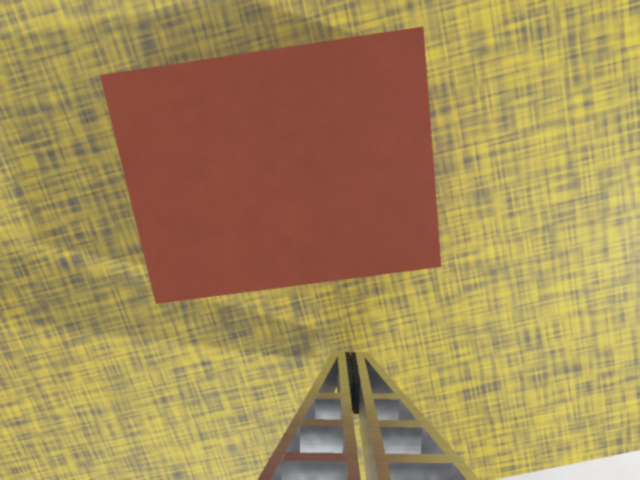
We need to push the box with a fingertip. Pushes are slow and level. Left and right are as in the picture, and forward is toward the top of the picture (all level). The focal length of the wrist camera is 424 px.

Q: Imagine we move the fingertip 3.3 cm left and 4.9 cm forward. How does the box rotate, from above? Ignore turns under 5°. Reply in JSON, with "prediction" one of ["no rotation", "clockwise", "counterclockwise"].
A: {"prediction": "clockwise"}

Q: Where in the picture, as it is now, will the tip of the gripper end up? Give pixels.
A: (242, 219)

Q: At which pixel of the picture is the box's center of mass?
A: (283, 171)

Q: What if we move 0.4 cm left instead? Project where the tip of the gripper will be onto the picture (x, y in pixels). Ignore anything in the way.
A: (337, 366)

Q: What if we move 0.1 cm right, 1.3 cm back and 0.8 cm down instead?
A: (351, 387)

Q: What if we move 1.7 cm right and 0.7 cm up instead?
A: (405, 378)

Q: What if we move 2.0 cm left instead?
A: (289, 366)
